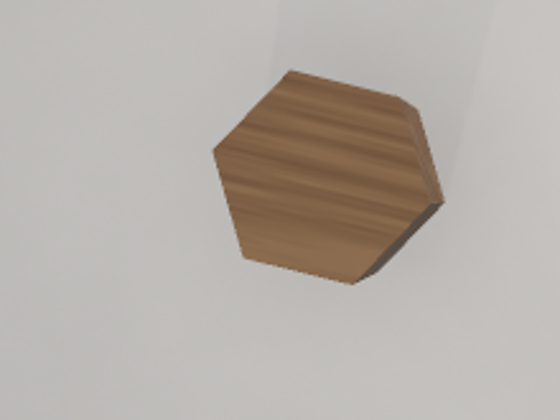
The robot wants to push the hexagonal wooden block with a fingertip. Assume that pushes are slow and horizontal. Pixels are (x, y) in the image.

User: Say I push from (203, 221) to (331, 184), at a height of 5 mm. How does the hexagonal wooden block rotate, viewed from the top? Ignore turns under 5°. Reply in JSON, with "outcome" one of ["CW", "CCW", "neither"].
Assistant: {"outcome": "neither"}
